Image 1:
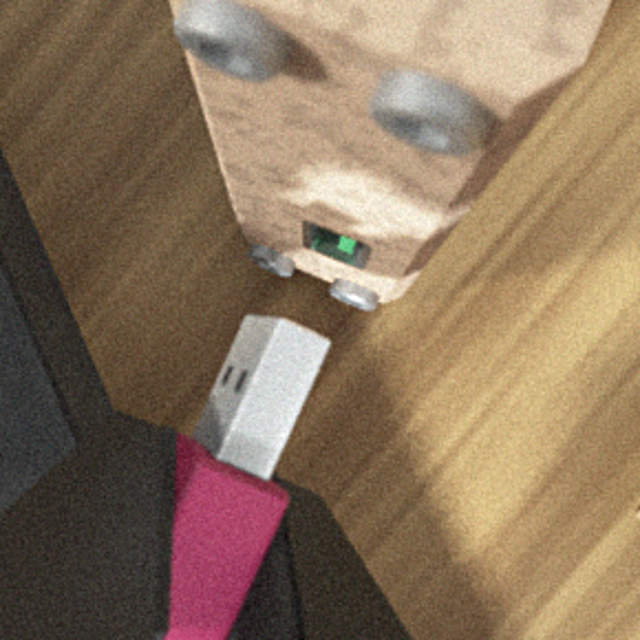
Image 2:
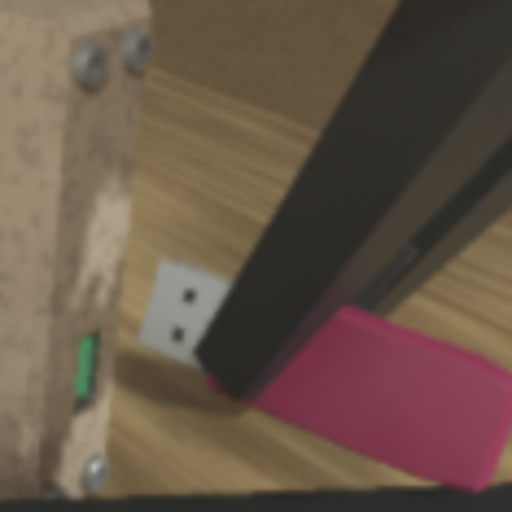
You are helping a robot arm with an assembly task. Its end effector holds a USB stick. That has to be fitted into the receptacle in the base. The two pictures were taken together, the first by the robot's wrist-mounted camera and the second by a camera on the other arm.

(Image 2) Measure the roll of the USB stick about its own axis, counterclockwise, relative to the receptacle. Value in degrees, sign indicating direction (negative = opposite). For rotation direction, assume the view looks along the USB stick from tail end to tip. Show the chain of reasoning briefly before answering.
Across its tip, its midline runs from (143, 343) to (169, 258)
Matched to the receptacle, that would run from (151, 340) to (161, 260)
So it's rolled about 18° clockwise
Answer: -18
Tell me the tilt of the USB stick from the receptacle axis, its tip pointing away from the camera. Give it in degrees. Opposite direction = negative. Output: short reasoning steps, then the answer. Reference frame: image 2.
If it were straight, the USB stick would be seen about 63° from end-on
It's seen about 62° from end-on
Its tail end leans 63 - 62 = 1° towards the camera, so its tip points away from the camera
Answer: 1
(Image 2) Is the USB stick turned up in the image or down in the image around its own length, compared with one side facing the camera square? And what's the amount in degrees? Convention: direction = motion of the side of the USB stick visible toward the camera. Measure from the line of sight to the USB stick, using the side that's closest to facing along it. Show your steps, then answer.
Across its tip, its midline runs from (143, 343) to (169, 258)
Square to the camera, that would run from (139, 342) to (172, 259)
So it's rolled about 11° down in the image
Answer: 11° down
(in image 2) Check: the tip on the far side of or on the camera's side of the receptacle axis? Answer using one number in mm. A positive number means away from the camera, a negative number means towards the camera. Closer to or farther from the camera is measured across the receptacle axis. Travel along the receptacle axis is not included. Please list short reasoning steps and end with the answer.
Image 2: tip at (156, 301), receptacle at (87, 370)
Image 1: tip at (286, 325), receptacle at (335, 246)
Let g be the gap along the axis, d the offset away from image 2's camera, and s the offset downward in image 2
s ≈ -12.6 mm
In image 2 it looks 4.9 mm out along the axis: 0.88 g + 0.48 d + 0.02 s = 4.9
In image 1 it looks -1.1 mm across the axis (right is positive): 0.88 d - 0.48 s = -1.1
Solving: g = 10.3 mm, d = -8.1 mm
Answer: -8.1
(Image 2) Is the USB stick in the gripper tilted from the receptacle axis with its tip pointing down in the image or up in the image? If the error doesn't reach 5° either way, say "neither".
neither
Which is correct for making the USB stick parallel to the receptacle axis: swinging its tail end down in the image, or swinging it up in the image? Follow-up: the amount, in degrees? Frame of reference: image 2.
1° up
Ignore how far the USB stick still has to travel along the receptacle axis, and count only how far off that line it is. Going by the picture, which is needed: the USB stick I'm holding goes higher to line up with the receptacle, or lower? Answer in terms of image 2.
lower
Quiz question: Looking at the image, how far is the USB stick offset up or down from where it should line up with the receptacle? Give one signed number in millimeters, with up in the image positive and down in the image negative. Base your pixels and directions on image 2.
+12.6 mm
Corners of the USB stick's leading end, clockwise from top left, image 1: (246, 312), (281, 316), (333, 340), (291, 334)
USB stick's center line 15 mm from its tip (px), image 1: (211, 492)
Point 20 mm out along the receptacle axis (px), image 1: (254, 435)
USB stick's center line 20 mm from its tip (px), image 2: (288, 352)
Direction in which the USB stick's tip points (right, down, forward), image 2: [-0.75, -0.34, 0.57]
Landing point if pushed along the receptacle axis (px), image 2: (94, 278)
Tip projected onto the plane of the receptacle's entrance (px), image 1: (336, 210)
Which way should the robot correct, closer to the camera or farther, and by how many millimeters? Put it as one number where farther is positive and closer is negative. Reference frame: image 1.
+14.9 mm
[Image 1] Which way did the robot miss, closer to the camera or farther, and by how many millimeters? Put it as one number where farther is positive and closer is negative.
-14.9 mm
